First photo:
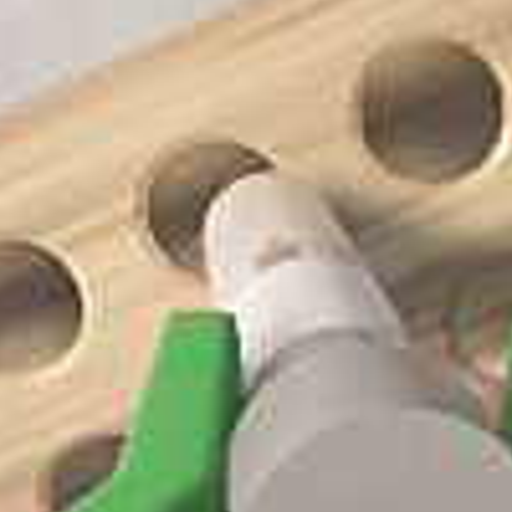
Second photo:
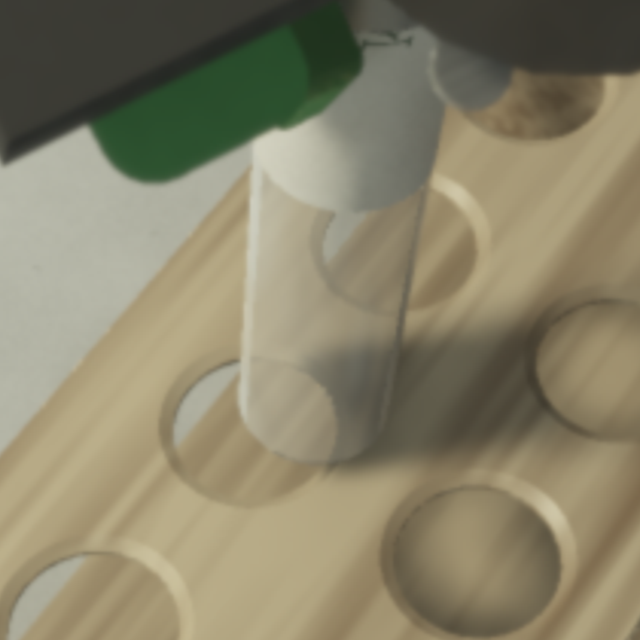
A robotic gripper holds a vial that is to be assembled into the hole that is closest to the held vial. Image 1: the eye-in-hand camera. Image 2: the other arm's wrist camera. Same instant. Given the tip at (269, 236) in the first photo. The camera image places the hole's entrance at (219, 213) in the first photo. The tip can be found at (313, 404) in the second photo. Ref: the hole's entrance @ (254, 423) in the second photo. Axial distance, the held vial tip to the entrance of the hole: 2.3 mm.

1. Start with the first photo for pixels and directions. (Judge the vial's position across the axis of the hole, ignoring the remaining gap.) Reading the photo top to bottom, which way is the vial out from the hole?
Toward the bottom
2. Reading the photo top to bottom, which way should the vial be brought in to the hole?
Toward the top
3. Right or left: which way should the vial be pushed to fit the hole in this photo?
It should be pushed to the left.
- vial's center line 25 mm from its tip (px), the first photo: (288, 284)
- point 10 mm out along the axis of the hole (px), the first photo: (215, 229)
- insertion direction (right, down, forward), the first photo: [-0.05, -0.28, 0.96]
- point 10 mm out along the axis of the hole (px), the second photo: (250, 380)
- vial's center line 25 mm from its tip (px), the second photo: (329, 280)
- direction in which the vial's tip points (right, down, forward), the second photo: [-0.10, 0.47, 0.88]
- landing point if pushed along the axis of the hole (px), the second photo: (314, 414)
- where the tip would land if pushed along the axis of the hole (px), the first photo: (269, 232)
